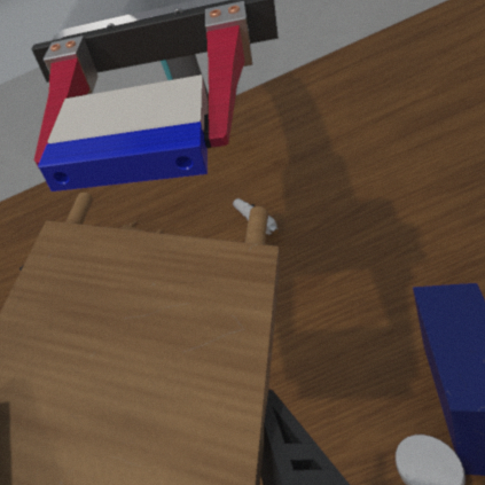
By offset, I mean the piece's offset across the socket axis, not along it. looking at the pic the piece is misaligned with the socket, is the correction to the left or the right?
to the left
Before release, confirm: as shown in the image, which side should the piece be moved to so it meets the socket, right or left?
Left
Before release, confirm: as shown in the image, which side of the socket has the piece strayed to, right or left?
Right
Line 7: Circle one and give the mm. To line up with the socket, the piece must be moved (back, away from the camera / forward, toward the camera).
Back, away from the camera, 26.2 mm
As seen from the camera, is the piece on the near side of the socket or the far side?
near
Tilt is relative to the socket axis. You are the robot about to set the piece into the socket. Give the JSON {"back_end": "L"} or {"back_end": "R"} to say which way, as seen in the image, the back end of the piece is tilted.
{"back_end": "L"}
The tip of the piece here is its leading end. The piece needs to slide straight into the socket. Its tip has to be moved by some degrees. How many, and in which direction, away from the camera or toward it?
7 degrees, away from the camera.
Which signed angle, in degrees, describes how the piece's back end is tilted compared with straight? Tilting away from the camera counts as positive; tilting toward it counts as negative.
+7°
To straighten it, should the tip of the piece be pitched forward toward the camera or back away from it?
The tip should be pitched back away from the camera.
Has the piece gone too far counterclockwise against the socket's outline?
No
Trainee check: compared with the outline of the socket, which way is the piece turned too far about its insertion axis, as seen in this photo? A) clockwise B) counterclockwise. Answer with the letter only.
A
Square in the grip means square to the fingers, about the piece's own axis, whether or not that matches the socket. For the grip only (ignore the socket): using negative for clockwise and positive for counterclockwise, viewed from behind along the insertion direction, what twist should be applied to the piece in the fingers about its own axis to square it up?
-15°
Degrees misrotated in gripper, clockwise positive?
-15°
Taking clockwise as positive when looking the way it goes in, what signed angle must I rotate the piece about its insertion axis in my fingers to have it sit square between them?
15°
